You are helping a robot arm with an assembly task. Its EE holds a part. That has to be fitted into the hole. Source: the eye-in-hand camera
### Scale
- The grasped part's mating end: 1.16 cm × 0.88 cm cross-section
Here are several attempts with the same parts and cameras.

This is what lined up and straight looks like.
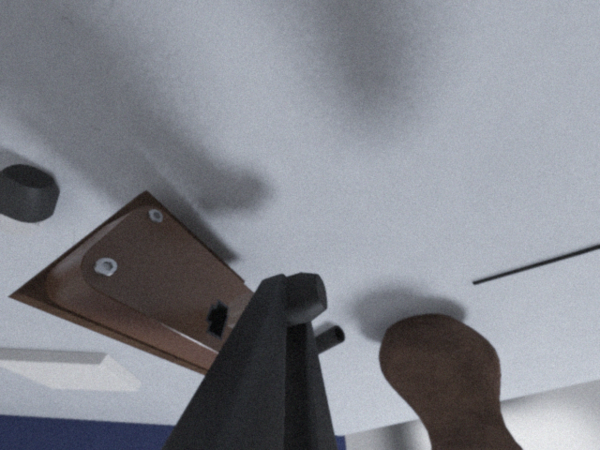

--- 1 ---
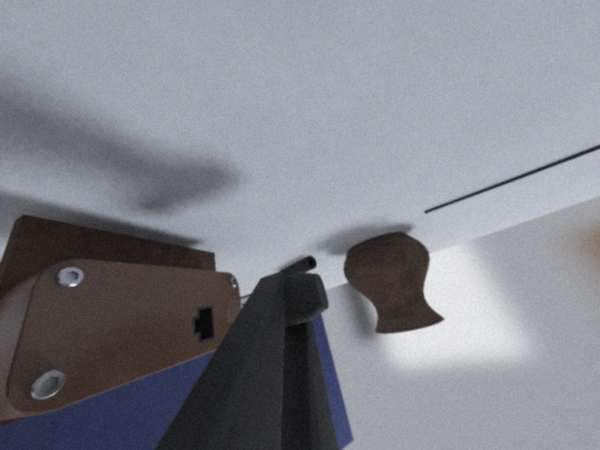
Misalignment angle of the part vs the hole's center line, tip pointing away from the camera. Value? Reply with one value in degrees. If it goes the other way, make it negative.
0
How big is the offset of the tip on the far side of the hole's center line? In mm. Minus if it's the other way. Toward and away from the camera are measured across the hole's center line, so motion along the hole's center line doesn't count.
0.0
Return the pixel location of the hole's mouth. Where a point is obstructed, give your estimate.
[206, 323]
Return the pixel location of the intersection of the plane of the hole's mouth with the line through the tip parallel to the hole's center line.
[206, 323]
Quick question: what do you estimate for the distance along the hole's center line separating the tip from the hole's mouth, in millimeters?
15.9

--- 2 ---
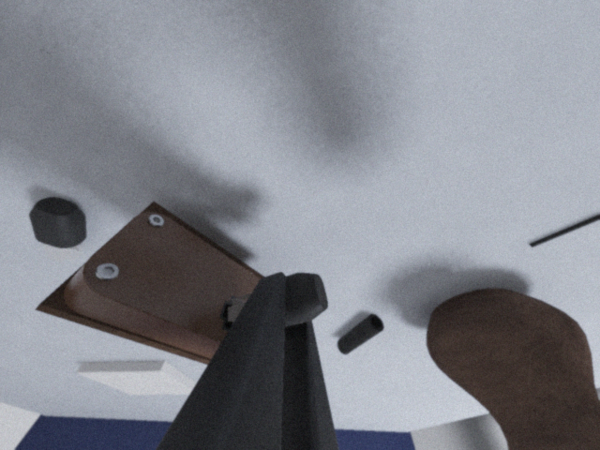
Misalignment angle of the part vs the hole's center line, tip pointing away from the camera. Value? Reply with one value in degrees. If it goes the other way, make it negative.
-9
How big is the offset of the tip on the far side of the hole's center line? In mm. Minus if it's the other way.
0.0
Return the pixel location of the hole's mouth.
[235, 315]
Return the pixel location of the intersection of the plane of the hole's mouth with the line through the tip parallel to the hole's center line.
[235, 315]
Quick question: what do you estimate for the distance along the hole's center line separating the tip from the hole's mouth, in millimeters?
1.2

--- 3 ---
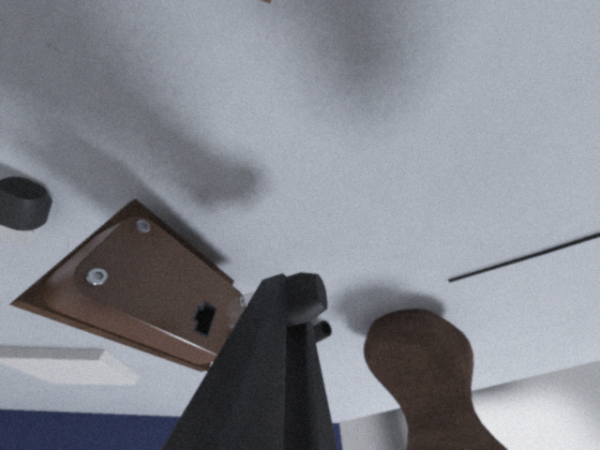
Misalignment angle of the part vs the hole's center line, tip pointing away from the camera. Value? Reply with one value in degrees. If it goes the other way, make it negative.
0
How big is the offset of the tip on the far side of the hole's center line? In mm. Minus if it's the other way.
-4.0
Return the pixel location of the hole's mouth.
[206, 318]
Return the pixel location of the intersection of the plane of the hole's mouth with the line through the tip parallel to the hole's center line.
[199, 324]
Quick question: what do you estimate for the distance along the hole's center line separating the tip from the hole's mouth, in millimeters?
19.7

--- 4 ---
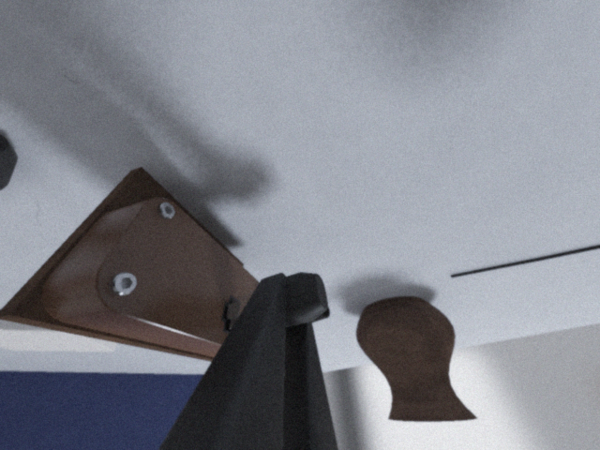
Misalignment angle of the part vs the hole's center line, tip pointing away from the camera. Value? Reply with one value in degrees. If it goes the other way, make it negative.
+7
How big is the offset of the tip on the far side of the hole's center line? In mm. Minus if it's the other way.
0.0
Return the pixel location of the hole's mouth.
[232, 315]
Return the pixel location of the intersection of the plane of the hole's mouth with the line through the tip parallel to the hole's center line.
[232, 315]
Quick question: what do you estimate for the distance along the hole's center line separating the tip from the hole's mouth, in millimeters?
1.9

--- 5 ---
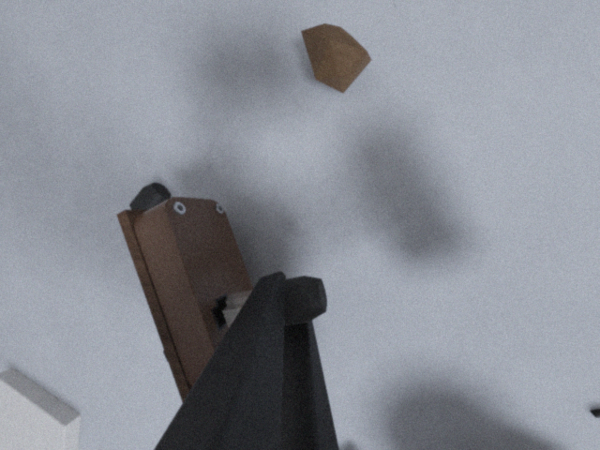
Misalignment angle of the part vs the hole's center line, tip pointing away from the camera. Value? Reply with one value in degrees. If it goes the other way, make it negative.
-5
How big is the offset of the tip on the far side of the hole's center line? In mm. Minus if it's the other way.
0.0
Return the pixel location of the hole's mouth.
[226, 311]
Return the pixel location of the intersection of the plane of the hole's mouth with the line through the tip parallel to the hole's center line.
[226, 311]
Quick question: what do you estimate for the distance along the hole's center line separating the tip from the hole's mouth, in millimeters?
3.3

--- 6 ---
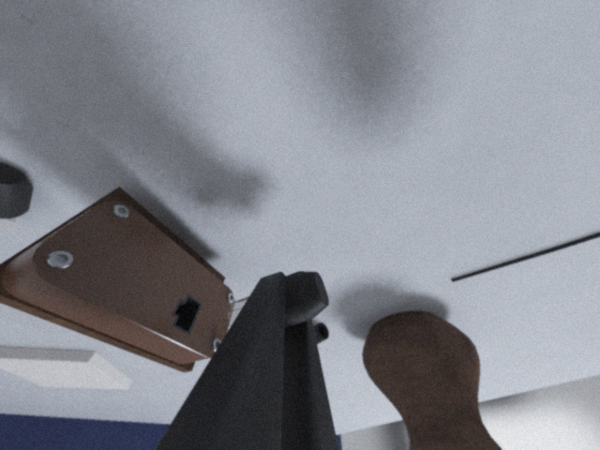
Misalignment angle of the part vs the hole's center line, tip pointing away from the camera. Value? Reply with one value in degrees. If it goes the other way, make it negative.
0
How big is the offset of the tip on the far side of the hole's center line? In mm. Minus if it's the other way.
+4.0
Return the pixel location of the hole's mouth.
[188, 313]
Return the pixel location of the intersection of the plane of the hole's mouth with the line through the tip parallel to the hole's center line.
[198, 328]
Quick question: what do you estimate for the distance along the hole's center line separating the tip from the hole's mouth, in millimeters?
20.7
